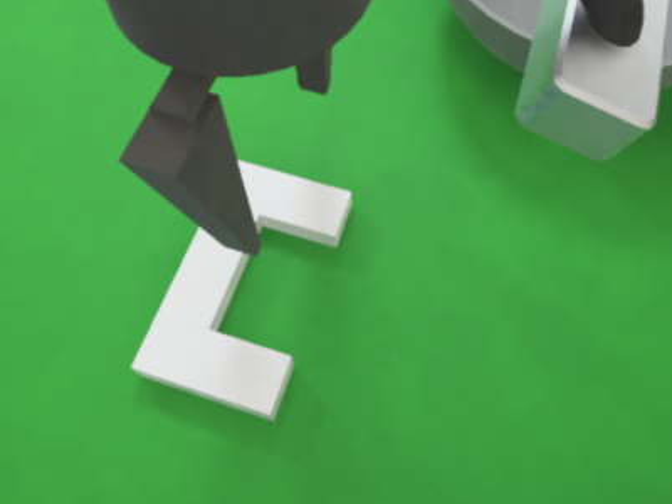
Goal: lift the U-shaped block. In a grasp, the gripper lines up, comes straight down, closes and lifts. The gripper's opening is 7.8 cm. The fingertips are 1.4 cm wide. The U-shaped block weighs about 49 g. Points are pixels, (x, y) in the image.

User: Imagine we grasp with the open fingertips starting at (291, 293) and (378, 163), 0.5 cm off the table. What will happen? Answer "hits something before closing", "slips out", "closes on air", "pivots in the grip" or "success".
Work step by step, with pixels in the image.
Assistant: Way in: clear.
The fingers overlap it by 0.7 cm from their tips.
Width at the pads: 2.5 cm
Once gripped, the pads press on it about 5° from head-on.
Weight: about 49 g
Center of mass: (239, 274), 5.1 cm horizontally from the middle of where it's gripped
The pads can hold that.
Answer: success
